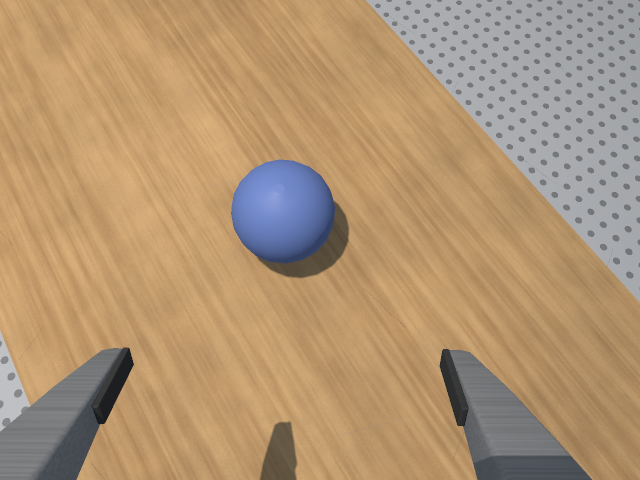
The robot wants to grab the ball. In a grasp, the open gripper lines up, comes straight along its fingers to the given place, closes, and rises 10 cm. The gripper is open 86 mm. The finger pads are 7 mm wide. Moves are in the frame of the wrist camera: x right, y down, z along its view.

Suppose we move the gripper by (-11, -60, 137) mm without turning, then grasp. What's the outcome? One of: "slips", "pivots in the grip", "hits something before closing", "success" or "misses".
success

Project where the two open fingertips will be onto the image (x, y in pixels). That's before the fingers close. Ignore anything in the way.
(209, 192) and (358, 193)

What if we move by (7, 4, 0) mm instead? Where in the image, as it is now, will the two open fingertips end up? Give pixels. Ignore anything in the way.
(156, 368) and (464, 369)

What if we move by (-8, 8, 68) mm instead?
(179, 334) and (380, 335)

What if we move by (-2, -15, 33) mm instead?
(164, 288) and (409, 289)
